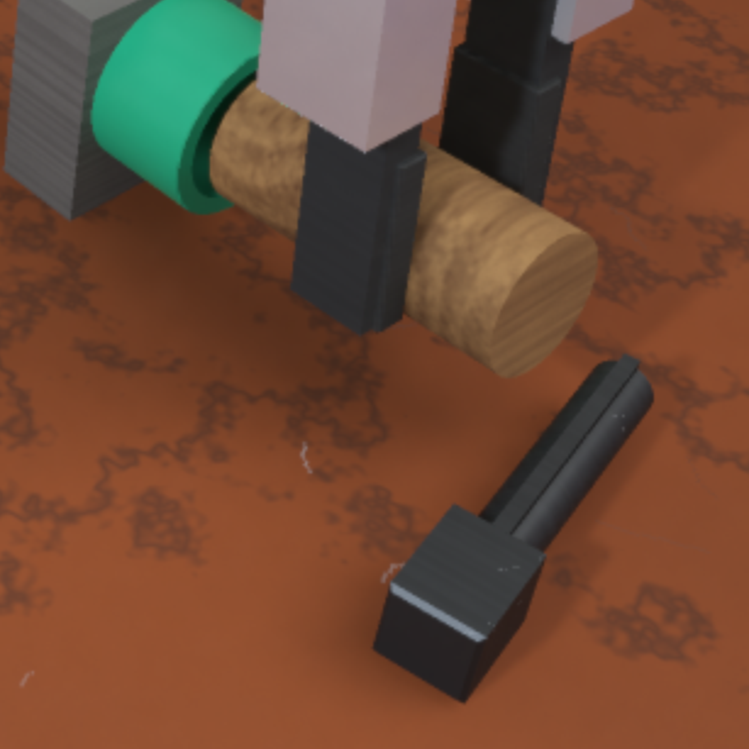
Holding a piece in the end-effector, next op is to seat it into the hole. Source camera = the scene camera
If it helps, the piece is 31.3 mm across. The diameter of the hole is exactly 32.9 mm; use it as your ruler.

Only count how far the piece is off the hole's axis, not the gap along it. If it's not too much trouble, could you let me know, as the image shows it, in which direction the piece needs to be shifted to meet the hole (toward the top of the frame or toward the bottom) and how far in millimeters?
Toward the bottom of the frame, 1.5 mm
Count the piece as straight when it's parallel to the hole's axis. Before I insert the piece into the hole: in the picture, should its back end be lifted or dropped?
Dropped
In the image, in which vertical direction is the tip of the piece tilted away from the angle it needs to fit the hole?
Down
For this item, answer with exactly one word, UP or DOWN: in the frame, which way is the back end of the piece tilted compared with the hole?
UP
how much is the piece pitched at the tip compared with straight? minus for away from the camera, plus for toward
-4°
